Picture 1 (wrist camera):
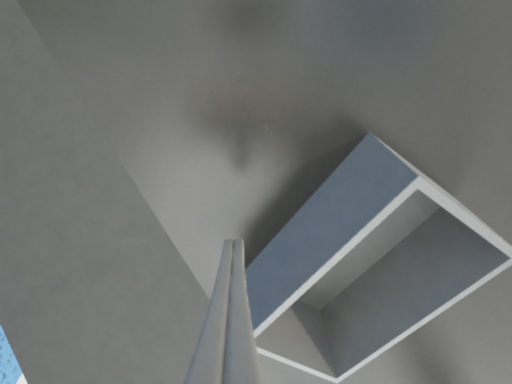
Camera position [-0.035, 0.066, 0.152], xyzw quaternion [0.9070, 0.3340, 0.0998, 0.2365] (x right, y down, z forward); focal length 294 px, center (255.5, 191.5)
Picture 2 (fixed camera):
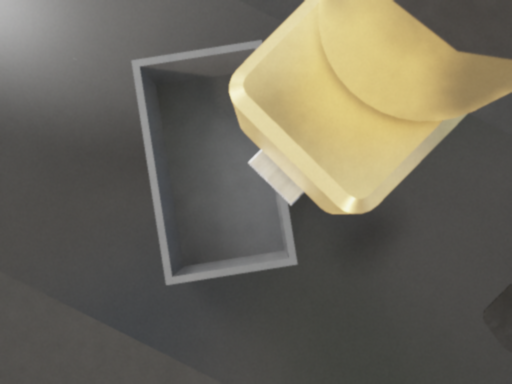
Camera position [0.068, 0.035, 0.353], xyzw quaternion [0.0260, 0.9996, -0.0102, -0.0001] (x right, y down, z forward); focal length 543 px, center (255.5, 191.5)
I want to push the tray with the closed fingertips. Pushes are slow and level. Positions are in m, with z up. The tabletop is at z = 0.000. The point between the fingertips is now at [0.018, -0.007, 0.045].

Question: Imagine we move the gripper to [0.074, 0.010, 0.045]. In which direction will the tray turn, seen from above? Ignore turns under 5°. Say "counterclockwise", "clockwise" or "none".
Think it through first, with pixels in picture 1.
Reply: The push goes from [234, 245] to [341, 281].
In picture 1, it goes mostly right.
The center of mass is at [349, 260]. Projected to the push's height, it's at [362, 292].
The push's line passes through the center of mass.
Pushing right, through the center of mass, slides it with almost no turn.
Answer: none
